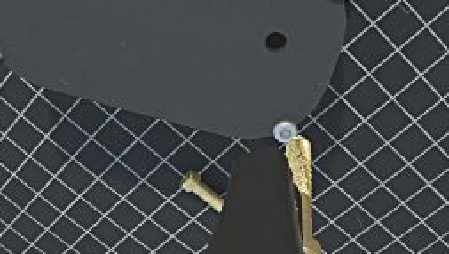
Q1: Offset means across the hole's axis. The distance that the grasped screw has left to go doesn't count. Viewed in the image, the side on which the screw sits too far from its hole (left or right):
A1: Right
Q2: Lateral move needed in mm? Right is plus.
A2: -3.9 mm
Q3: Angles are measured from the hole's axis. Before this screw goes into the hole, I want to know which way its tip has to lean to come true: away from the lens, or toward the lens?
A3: Toward the lens
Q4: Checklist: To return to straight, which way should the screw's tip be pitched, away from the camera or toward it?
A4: The tip should be pitched 4.8° toward the camera.
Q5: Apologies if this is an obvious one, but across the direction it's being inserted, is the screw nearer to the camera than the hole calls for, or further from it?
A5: further
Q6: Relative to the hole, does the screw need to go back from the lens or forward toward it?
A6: Forward toward the lens, 3.7 mm.
